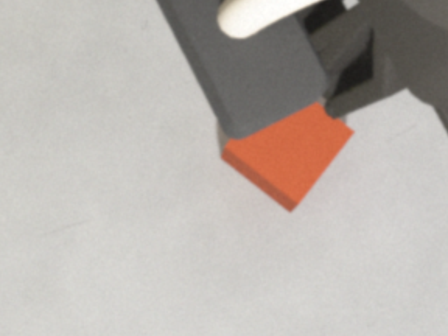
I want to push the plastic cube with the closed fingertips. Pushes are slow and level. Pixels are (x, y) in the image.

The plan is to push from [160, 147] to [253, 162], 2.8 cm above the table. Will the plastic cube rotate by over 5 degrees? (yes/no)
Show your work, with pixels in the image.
In the image, it goes mostly right.
The center of mass is at [285, 145].
The push's line passes below the center of mass.
Pushing right, below the center of mass, turns it counterclockwise.
Answer: yes
